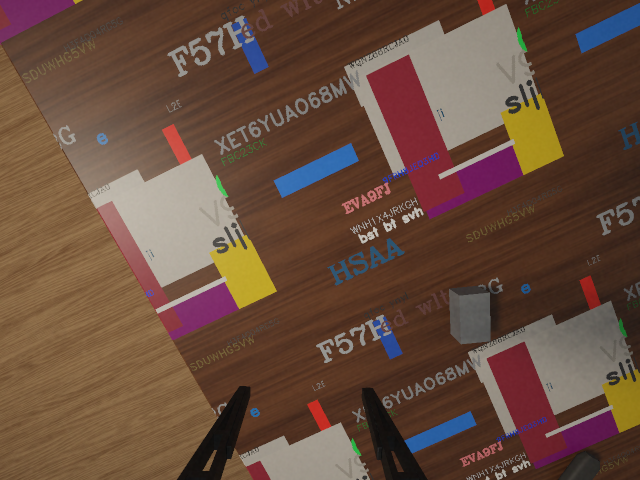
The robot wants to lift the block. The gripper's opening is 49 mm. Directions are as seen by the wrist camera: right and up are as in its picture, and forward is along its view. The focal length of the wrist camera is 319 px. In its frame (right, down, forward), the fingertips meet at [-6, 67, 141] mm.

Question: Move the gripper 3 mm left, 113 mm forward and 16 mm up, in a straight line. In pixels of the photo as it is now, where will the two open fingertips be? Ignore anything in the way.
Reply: [277, 303] and [339, 305]

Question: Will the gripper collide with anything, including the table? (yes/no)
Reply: yes
